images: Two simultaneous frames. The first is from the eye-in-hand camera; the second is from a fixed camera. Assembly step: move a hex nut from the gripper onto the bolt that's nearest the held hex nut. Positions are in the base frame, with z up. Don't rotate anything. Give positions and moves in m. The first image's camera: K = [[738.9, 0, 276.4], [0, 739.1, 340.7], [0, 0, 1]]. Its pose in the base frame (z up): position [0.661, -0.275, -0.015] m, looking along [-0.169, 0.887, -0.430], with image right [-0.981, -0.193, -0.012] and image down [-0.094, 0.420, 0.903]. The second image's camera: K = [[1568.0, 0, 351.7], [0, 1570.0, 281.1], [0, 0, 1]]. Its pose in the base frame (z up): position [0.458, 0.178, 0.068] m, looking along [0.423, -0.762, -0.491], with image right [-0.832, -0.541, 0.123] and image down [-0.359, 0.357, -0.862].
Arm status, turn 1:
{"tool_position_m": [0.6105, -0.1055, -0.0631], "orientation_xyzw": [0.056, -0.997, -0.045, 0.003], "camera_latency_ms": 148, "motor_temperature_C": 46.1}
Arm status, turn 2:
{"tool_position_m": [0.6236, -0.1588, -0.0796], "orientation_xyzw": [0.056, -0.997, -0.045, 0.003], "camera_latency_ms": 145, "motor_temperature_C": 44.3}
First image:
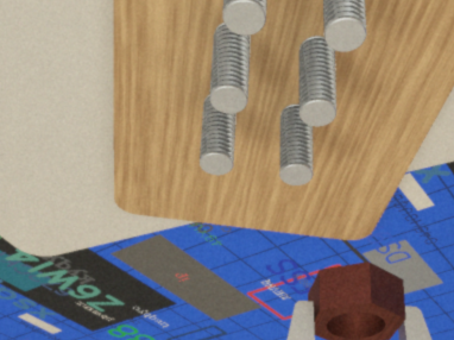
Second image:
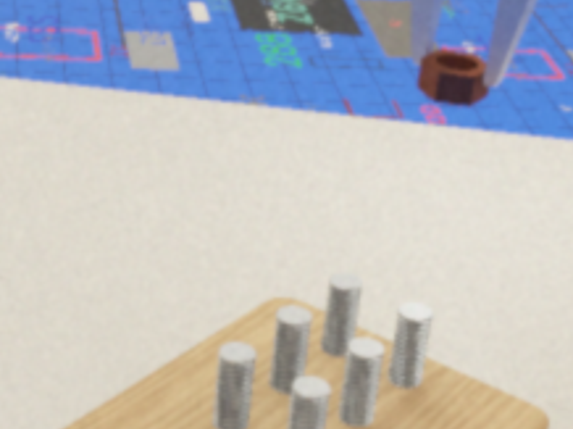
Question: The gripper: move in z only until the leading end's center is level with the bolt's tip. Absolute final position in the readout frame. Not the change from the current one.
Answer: [0.6236, -0.1588, -0.1448]

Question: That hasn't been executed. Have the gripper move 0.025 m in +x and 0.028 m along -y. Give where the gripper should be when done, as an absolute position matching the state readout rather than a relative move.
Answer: [0.6486, -0.1868, -0.0796]
